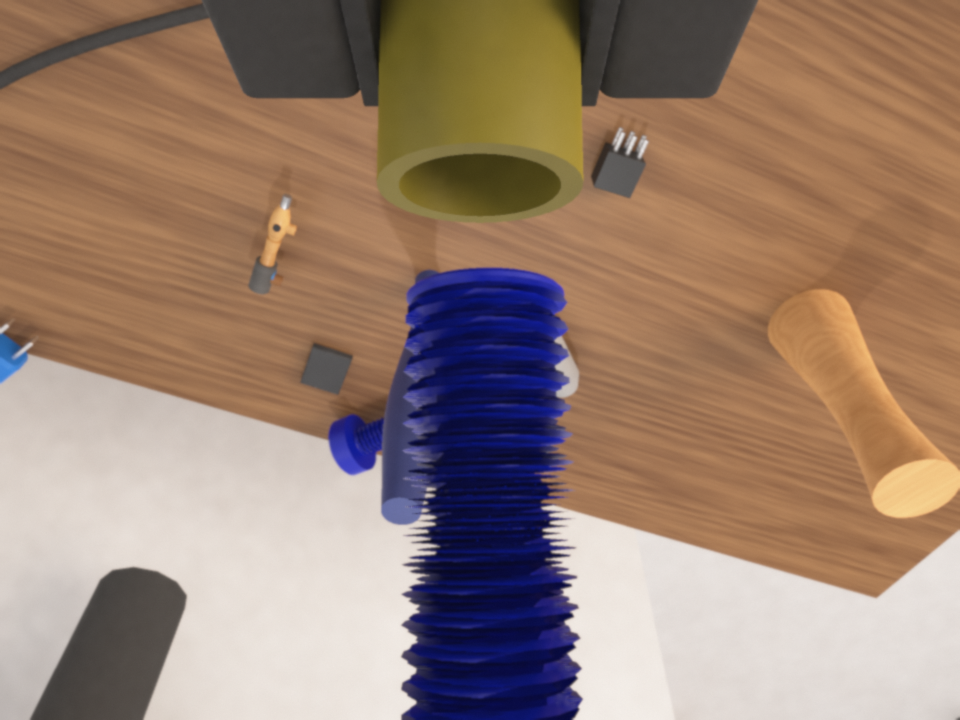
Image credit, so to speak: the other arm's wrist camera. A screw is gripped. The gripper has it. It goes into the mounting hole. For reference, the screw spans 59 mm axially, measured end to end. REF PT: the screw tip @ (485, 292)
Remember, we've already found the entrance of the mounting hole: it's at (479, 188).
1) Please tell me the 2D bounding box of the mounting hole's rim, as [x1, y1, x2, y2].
[398, 153, 561, 216]
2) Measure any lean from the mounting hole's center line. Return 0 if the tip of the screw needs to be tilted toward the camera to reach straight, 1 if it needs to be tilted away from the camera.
0
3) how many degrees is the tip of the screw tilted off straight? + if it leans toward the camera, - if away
-4°
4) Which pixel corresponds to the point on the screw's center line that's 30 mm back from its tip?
(490, 614)
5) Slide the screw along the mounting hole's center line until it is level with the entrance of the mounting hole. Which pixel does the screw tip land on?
(485, 175)
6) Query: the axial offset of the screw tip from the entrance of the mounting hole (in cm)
1.20 cm
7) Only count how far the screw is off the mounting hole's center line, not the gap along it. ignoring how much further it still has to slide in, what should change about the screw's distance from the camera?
make it farther
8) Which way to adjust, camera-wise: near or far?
Far.
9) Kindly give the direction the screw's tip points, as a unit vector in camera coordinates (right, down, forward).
[-0.01, -0.98, 0.21]
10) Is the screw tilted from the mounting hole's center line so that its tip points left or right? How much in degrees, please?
left, 1 degree
